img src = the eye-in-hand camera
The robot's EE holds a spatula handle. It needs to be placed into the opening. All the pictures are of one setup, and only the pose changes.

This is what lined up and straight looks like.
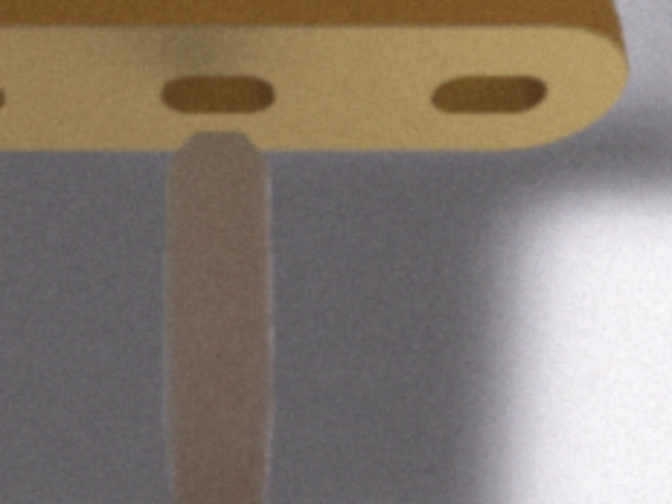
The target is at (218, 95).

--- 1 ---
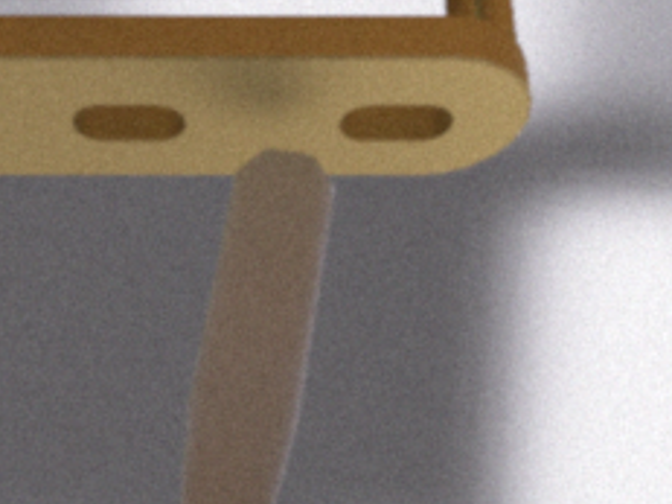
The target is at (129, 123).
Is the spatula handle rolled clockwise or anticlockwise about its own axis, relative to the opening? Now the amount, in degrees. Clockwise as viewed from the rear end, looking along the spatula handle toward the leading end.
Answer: 0 deg
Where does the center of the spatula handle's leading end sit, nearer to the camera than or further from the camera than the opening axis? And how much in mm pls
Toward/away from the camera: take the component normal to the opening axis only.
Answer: 0 mm
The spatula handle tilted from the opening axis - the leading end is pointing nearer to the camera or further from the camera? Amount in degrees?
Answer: Further, 4 deg
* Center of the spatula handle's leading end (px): (288, 159)
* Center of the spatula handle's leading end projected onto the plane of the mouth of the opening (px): (287, 125)
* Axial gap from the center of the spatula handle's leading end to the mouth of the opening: 6 mm

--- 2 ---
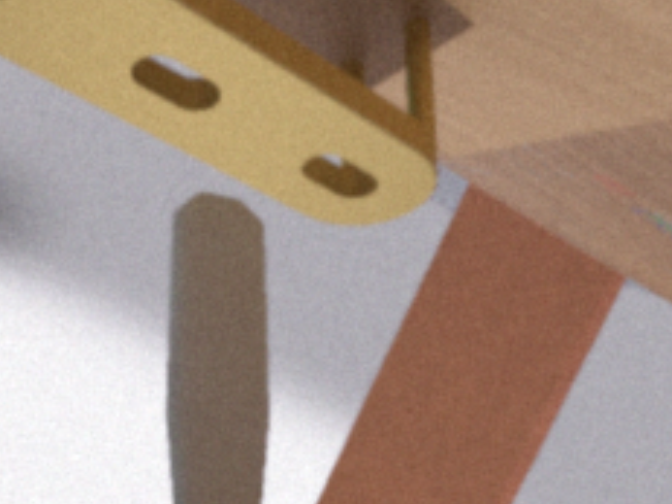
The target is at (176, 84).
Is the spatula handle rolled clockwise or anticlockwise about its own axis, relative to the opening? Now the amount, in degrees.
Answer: Anticlockwise, 25 deg
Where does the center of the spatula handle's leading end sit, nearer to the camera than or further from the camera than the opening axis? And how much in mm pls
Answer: Nearer, 2 mm
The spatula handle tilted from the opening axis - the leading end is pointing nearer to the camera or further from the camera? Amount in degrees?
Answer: Further, 14 deg
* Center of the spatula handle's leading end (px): (218, 204)
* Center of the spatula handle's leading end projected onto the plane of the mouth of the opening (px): (222, 79)
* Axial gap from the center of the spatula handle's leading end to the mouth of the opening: 22 mm

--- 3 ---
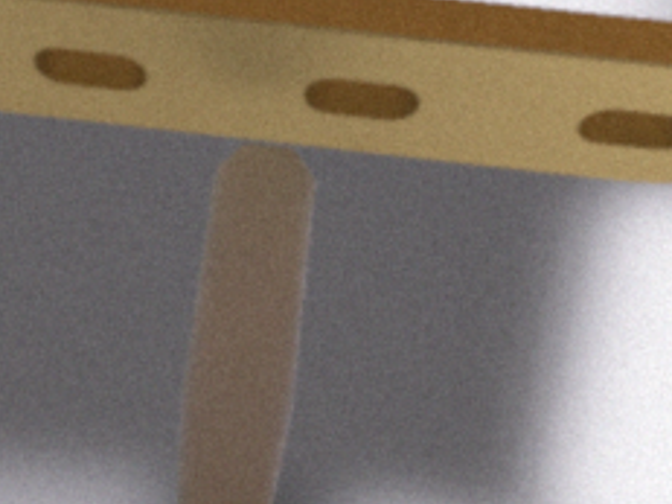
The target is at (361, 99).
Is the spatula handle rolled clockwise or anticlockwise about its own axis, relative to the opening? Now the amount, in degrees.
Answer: 0 deg
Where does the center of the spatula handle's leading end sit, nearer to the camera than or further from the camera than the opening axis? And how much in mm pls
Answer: Further, 4 mm
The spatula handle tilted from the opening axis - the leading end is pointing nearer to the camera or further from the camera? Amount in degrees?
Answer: Further, 6 deg
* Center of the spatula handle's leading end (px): (268, 154)
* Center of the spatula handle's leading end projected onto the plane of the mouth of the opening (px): (274, 106)
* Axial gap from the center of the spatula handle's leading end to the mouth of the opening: 7 mm

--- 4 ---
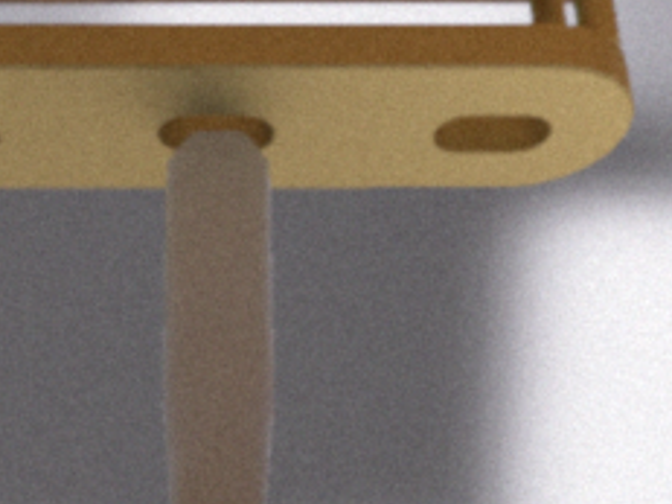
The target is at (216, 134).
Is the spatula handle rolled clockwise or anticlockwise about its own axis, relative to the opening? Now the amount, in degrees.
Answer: 0 deg
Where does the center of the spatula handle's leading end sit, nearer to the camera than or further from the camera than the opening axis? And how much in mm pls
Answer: 0 mm
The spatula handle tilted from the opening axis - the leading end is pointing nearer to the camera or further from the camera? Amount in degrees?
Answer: 0 deg
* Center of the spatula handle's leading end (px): (218, 139)
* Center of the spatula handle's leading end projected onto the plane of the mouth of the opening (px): (218, 135)
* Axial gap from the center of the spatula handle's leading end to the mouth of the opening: 1 mm

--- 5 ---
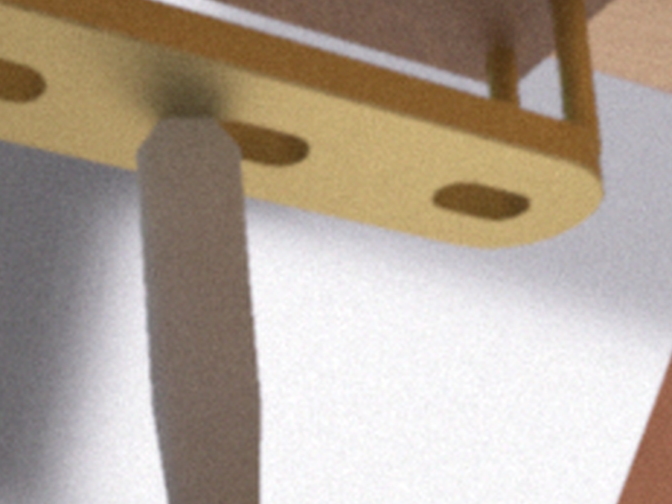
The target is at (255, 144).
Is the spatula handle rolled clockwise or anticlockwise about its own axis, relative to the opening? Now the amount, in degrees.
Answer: Anticlockwise, 18 deg
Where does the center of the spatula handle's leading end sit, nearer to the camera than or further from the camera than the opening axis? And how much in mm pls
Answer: Nearer, 5 mm
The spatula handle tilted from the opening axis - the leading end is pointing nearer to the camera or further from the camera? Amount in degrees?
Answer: Nearer, 3 deg
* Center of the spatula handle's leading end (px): (186, 125)
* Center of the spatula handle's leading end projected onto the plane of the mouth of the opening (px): (186, 122)
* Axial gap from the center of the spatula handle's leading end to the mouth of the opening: 1 mm

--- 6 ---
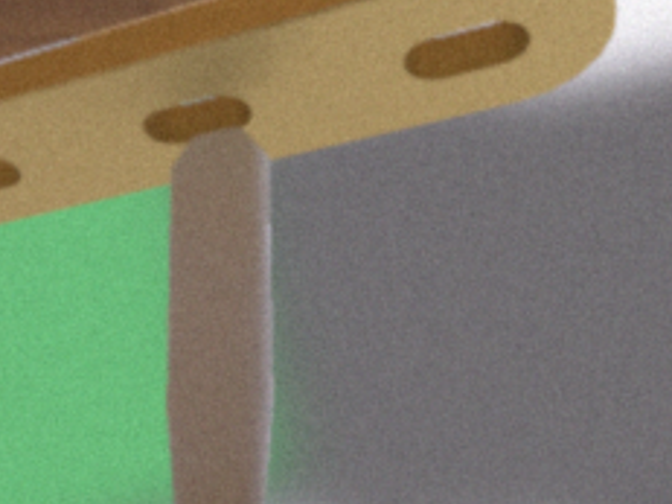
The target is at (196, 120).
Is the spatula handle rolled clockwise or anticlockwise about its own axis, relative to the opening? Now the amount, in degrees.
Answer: Anticlockwise, 1 deg
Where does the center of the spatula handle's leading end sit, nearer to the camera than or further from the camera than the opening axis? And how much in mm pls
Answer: Nearer, 2 mm
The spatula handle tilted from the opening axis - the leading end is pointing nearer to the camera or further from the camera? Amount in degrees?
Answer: 0 deg
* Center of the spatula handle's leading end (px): (218, 139)
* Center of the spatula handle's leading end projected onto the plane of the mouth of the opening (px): (218, 110)
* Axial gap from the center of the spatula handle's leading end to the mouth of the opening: 5 mm

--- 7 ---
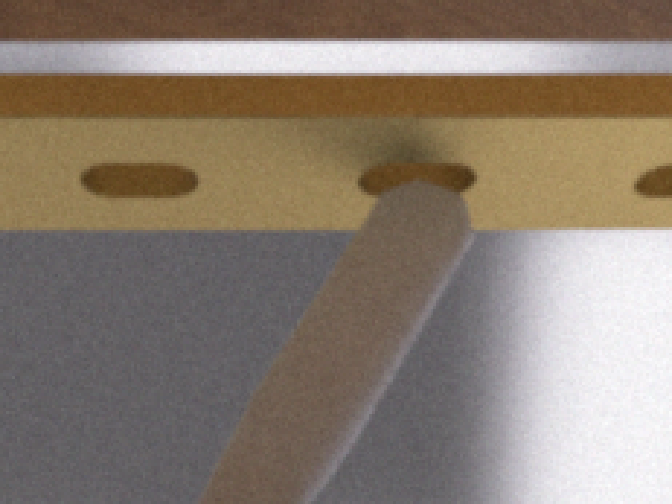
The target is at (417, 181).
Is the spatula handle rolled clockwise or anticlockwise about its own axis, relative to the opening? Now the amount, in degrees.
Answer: Anticlockwise, 8 deg
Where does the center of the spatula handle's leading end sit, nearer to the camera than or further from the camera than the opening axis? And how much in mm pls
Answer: Further, 1 mm
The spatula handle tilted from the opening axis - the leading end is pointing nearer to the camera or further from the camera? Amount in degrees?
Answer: Further, 9 deg
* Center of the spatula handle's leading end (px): (439, 195)
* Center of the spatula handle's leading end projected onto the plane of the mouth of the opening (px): (438, 181)
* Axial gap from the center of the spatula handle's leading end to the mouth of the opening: 2 mm
